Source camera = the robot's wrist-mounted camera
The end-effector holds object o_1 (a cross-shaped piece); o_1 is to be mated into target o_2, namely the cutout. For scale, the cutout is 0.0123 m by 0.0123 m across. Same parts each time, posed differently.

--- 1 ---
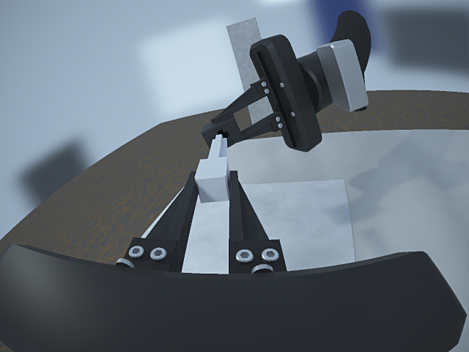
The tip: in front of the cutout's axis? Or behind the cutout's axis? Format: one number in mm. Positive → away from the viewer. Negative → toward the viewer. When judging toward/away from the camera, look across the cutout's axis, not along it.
+0.3
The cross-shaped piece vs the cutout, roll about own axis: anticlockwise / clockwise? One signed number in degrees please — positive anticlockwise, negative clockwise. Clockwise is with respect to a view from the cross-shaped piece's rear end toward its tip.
-18
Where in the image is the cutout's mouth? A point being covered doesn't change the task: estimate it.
x=222, y=136

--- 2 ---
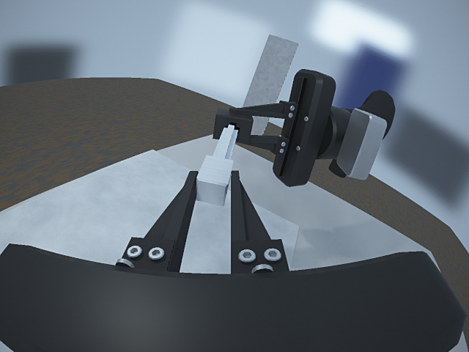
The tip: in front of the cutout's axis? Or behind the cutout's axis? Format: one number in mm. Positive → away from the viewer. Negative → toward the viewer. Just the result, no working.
-1.1
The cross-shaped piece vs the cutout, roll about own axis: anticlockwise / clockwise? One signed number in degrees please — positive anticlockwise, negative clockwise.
-1
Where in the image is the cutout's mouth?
x=232, y=129

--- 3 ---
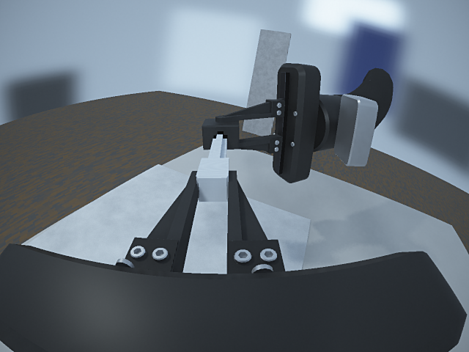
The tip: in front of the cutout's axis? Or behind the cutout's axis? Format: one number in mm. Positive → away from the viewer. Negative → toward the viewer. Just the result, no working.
0.0
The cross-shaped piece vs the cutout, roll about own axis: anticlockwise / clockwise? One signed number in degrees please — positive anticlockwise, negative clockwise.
0
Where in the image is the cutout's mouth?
x=220, y=137

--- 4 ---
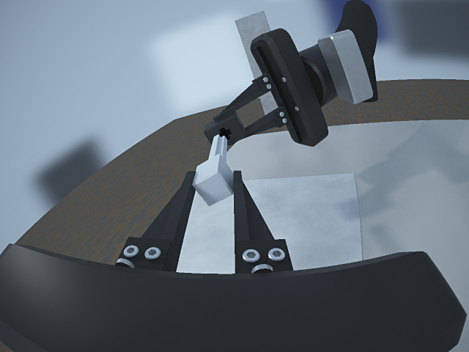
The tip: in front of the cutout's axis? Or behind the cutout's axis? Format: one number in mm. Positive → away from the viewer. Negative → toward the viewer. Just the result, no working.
+2.0
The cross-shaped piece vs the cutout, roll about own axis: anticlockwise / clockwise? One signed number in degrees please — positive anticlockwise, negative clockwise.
+3
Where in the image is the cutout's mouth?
x=224, y=134

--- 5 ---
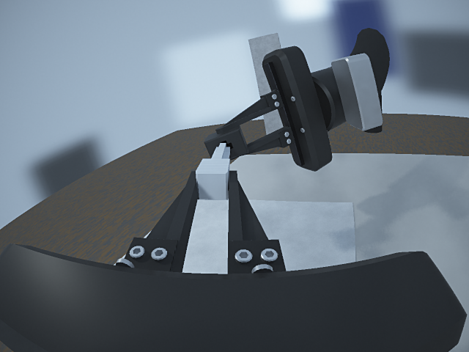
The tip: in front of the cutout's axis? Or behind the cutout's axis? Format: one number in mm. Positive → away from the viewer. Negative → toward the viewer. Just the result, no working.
+1.6
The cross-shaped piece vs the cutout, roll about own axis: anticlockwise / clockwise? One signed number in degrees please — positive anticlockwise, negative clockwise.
-21
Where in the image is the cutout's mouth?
x=225, y=147

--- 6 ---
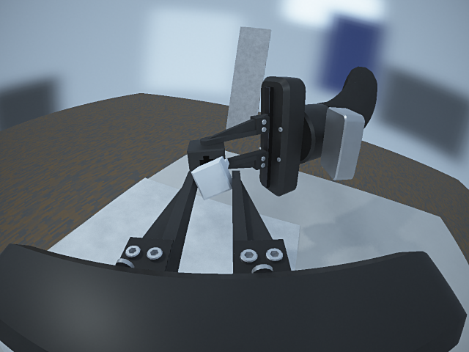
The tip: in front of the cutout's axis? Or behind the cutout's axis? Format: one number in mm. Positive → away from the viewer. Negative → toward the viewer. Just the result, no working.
+0.5
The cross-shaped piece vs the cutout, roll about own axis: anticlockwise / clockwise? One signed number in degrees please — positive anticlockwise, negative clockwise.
+20
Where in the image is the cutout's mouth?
x=206, y=162

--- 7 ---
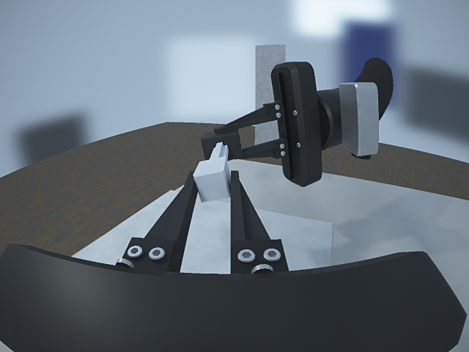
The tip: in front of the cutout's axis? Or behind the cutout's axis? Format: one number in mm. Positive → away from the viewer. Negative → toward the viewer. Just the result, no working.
+0.2
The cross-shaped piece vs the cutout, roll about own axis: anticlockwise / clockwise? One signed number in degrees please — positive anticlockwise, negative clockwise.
+2
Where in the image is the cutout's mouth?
x=221, y=148

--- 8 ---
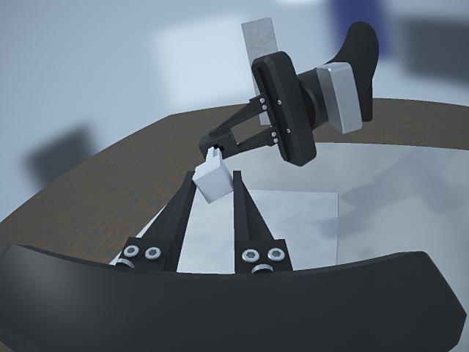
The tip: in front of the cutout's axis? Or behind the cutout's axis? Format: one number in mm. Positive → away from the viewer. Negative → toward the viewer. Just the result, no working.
-5.1
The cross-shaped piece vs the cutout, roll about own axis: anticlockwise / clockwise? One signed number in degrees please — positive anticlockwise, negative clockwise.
+7
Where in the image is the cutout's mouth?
x=217, y=150
